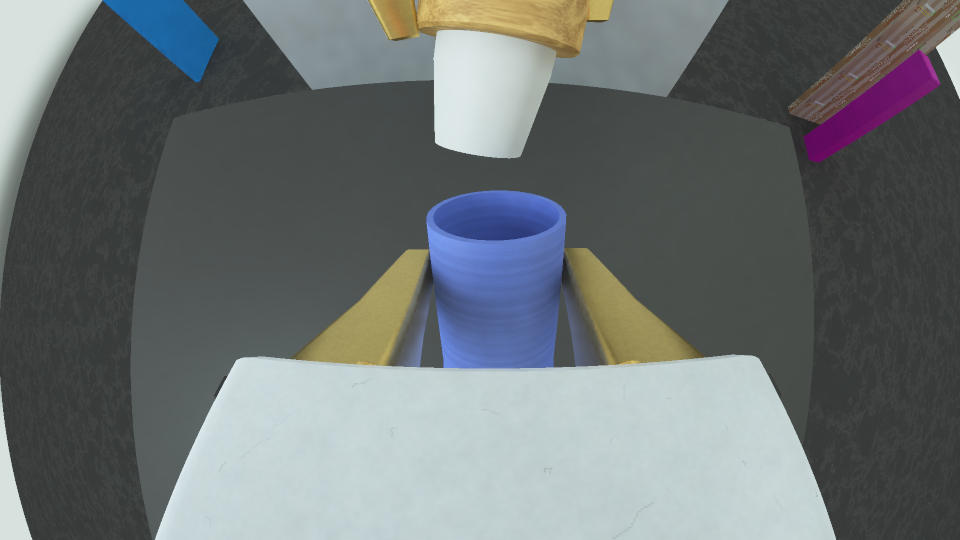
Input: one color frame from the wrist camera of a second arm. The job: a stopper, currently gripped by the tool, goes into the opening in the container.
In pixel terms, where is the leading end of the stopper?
[478, 146]
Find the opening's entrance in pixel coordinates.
[496, 212]
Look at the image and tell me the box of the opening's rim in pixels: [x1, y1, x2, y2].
[433, 192, 559, 240]
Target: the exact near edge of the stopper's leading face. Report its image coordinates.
[477, 155]
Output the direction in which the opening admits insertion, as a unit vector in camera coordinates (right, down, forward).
[0.04, 0.86, 0.51]
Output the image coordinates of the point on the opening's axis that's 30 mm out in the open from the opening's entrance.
[492, 80]
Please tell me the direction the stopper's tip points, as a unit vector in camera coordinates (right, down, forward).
[-0.16, 0.86, 0.48]
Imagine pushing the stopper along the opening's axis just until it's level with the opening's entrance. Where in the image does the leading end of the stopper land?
[480, 192]
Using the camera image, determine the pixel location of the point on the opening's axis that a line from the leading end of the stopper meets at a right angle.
[494, 159]
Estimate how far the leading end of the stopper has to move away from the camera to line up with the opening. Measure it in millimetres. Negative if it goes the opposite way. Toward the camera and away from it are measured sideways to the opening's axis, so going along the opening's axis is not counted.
-14.5
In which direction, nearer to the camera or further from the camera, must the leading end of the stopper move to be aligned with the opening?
Nearer
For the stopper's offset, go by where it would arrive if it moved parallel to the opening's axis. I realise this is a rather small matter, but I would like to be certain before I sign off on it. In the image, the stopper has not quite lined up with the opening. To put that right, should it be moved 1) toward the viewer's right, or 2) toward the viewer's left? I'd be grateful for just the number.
1
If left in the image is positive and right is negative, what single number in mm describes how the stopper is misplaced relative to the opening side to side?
+3.8 mm
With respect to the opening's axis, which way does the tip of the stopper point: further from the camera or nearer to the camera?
Nearer
